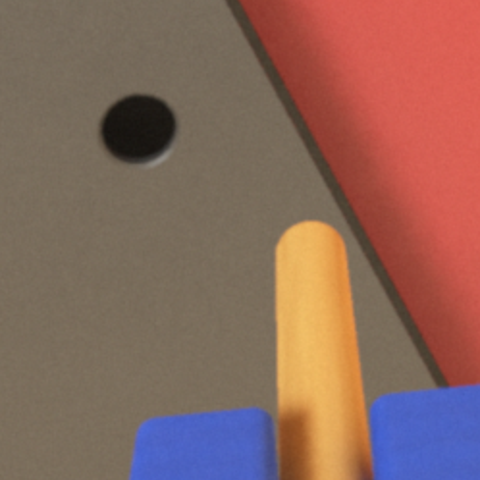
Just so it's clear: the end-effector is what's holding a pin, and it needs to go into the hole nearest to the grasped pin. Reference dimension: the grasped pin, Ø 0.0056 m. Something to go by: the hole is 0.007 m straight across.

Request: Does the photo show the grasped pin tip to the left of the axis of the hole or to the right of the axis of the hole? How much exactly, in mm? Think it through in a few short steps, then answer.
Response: Tip at [310, 249], hole at [139, 131]
Gap along the axis ≈ 20.8 mm
Pushed straight in, it lands at [278, 138]
Its miss has a component of 136.2 px right
Scale that way ≈ 10.65 px/mm
Offset = 136.2 / 10.65 = 12.8 mm
Answer: right, 12.8 mm
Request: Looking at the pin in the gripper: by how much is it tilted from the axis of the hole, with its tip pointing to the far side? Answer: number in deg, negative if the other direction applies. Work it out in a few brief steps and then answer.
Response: Tip at [310, 249]
20 mm back along its center line: [320, 390]
If it were straight, that would be at [354, 403]
The difference has a component of 20.1 px to the near side
At about 13.2 px/mm, that's 20.1 / 13.2 = 1.5 mm
Its tail end leans asin(1.5 / 20) = 4° that way, so its tip points to the far side
Answer: 4
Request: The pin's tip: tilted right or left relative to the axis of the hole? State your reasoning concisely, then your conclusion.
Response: Tip at [310, 249]
20 mm back along its center line: [320, 390]
If it were straight, that would be at [354, 403]
The difference has a component of 31.9 px left
At about 15.08 px/mm, that's 31.9 / 15.08 = 2.1 mm
Its tail end leans asin(2.1 / 20) = 6° that way, so its tip points right
Answer: right
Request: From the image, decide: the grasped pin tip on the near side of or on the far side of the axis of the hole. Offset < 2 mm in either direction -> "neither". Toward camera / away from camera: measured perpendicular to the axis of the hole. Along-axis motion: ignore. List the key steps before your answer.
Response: Tip at [310, 249], hole at [139, 131]
Gap along the axis ≈ 20.8 mm
Pushed straight in, it lands at [278, 138]
Its miss has a component of 35.8 px to the far side
Scale that way ≈ 9.72 px/mm
Offset = 35.8 / 9.72 = 3.7 mm
Answer: far side
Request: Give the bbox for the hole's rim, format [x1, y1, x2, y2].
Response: [101, 97, 176, 165]
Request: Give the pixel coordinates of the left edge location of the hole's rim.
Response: [102, 139]
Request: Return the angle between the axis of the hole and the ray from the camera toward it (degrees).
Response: 25°
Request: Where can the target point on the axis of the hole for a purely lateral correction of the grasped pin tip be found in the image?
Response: [145, 244]
